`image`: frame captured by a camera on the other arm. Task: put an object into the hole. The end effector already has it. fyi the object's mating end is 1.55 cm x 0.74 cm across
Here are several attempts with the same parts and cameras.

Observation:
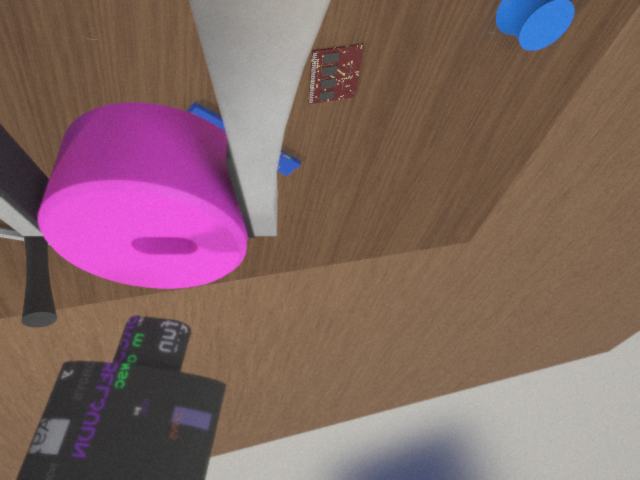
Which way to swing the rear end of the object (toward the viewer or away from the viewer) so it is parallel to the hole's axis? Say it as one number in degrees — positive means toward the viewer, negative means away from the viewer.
0

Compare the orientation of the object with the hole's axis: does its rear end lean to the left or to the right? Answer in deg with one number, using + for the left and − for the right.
7

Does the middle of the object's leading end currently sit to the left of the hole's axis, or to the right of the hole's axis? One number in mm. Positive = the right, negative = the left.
2.0

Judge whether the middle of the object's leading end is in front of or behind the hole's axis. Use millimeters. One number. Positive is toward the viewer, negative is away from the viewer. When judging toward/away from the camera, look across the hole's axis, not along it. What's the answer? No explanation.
-1.3

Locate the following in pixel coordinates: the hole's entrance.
[164, 246]

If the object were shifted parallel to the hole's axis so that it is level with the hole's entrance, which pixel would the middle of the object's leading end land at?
[172, 249]

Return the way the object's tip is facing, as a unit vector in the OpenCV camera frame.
[0.12, -0.82, 0.56]

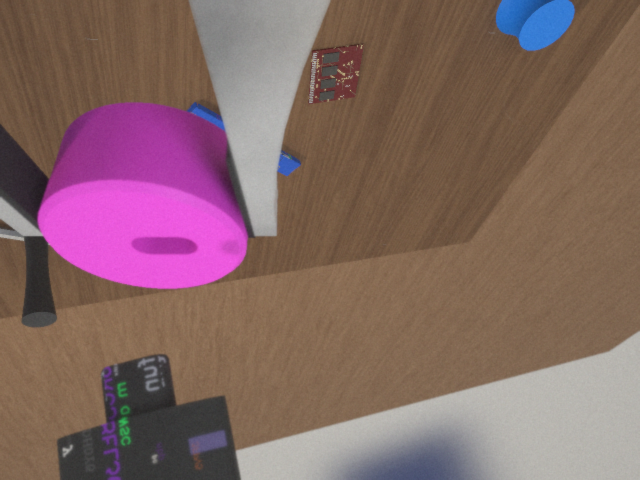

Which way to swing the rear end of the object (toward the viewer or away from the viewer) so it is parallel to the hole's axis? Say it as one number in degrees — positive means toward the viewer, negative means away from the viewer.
5

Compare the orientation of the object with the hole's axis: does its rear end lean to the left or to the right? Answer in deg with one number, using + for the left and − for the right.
-17

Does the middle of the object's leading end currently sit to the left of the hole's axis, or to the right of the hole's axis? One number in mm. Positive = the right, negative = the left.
-2.1

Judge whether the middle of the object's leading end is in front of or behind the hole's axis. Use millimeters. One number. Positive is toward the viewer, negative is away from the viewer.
-4.5

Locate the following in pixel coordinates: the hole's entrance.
[164, 246]

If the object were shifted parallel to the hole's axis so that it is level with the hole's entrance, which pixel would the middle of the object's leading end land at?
[154, 253]

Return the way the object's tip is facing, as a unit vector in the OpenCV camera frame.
[-0.25, -0.90, 0.35]

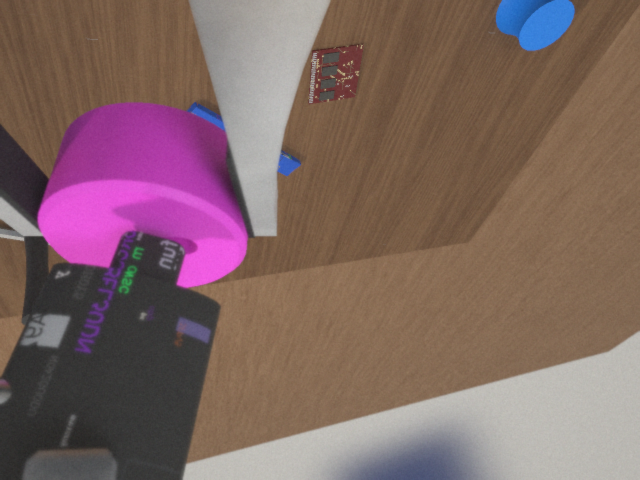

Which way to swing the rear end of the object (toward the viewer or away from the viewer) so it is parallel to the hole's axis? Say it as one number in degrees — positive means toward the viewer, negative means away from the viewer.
-5

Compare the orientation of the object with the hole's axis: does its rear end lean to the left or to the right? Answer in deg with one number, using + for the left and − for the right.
6

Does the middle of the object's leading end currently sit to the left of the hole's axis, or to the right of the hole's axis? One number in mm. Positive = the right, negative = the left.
-2.6

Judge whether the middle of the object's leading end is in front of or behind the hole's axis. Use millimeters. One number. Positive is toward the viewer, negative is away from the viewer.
6.4

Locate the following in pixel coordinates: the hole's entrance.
[164, 246]

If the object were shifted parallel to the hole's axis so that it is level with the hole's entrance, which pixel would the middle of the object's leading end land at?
[156, 231]

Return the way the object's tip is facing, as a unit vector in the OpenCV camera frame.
[0.08, -0.78, 0.61]

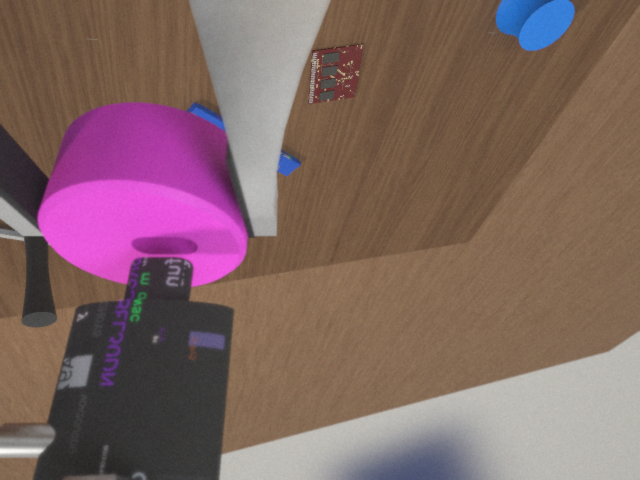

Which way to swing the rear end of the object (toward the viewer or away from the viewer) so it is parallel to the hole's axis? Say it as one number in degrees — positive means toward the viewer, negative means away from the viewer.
0

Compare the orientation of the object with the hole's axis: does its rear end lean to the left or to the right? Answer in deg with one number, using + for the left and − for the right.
0

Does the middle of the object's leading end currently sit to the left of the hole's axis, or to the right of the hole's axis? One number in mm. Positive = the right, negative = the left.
0.3

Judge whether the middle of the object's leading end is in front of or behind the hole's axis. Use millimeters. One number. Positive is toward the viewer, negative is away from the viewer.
-0.2

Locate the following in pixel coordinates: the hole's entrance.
[164, 246]

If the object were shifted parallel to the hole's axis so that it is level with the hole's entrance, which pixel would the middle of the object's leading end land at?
[166, 246]

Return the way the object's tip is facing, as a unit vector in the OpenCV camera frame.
[0.00, -0.85, 0.52]

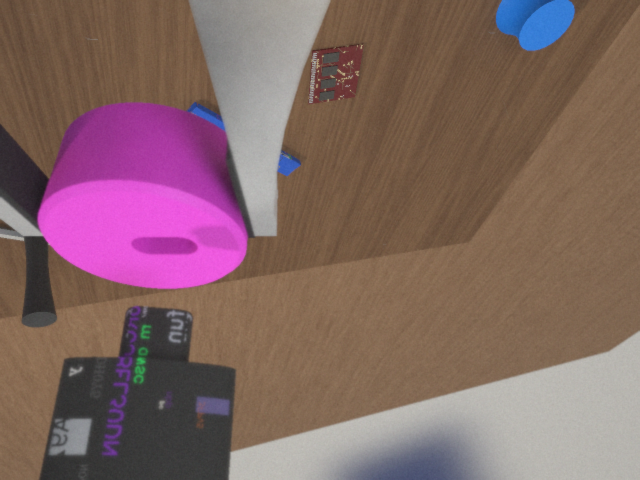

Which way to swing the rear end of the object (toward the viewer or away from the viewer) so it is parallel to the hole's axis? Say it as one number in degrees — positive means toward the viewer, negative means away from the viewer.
5

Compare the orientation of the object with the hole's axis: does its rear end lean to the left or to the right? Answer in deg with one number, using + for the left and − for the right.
-2

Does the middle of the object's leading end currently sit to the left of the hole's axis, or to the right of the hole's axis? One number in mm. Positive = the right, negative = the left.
1.6

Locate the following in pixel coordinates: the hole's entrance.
[164, 246]

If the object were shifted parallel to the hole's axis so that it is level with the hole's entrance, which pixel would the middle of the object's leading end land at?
[171, 246]

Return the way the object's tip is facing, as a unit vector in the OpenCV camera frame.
[0.00, -0.90, 0.44]

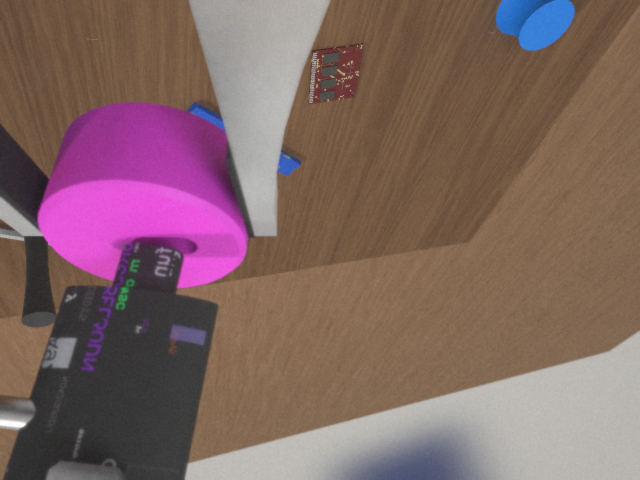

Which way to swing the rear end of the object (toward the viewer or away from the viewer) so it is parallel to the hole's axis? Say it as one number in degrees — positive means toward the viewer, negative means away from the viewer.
7

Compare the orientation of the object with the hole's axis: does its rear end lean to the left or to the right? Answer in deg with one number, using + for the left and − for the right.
4

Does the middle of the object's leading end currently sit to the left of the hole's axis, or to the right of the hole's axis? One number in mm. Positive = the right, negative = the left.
-2.3

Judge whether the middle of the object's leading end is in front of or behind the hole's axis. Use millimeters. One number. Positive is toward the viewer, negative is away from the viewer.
-1.0

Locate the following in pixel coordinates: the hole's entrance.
[164, 246]

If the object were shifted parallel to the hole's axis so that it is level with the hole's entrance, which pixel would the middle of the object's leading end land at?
[155, 246]

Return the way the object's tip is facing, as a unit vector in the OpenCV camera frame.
[0.10, -0.89, 0.44]

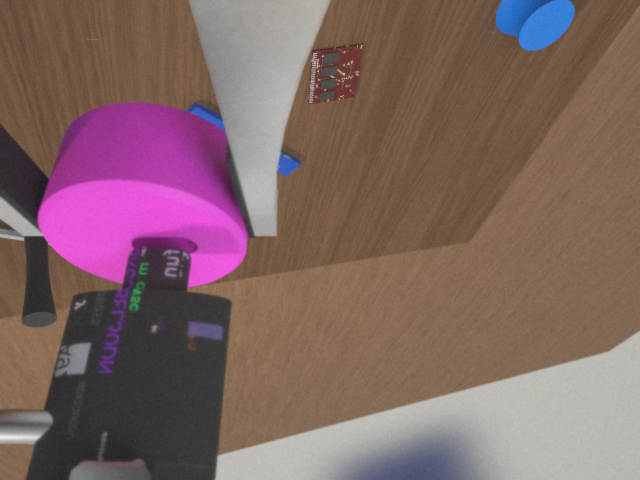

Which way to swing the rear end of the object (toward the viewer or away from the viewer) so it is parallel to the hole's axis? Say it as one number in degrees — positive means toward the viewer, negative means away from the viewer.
0

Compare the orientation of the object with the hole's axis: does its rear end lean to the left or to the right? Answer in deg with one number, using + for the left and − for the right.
0

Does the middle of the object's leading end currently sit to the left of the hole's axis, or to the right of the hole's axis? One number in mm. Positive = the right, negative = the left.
-0.5

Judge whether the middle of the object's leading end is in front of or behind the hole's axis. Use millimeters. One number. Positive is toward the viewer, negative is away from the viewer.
-0.2

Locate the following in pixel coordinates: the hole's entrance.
[164, 246]

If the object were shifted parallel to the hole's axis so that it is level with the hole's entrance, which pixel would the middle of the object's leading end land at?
[162, 246]

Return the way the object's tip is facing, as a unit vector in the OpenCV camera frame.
[0.00, -0.85, 0.52]

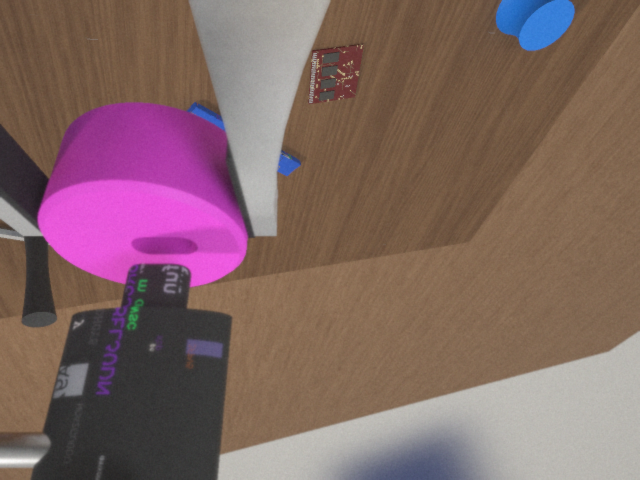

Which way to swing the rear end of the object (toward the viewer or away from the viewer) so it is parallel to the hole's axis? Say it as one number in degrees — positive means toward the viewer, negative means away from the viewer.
0

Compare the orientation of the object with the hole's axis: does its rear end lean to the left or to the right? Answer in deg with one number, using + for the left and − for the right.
0

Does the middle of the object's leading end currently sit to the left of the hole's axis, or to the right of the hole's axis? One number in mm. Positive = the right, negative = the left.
0.0

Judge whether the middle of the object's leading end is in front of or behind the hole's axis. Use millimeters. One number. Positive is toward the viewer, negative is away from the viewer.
0.0

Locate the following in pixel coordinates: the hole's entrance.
[164, 246]

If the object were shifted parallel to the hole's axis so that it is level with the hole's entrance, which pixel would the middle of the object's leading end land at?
[164, 246]

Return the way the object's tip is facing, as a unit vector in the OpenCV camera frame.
[0.00, -0.85, 0.52]
